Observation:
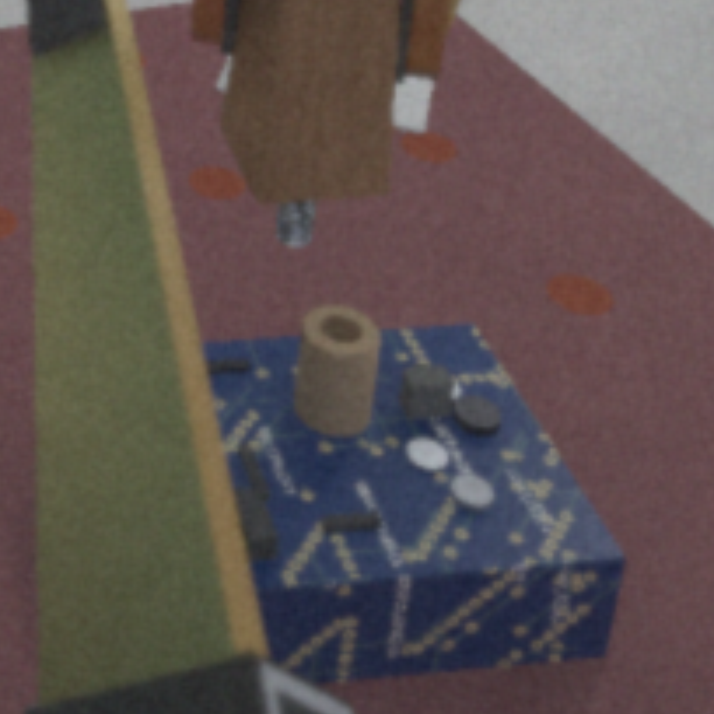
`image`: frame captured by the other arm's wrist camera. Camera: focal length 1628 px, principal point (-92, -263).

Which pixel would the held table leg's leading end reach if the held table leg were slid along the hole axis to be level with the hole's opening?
(284, 322)
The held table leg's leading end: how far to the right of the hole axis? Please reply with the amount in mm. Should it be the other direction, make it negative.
-9
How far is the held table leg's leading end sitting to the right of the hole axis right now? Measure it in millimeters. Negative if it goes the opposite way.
-9
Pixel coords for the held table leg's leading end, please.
(293, 236)
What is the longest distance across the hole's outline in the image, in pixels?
44 px
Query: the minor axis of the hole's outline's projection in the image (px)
27 px
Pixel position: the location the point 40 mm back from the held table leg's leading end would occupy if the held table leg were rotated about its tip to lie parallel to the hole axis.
(316, 21)
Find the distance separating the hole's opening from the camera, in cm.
29.8 cm
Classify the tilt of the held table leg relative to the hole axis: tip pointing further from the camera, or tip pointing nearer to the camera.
Further
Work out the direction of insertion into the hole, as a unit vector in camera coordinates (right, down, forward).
[-0.01, 0.94, 0.34]
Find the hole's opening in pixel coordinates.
(341, 329)
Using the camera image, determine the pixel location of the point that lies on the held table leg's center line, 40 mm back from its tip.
(316, 25)
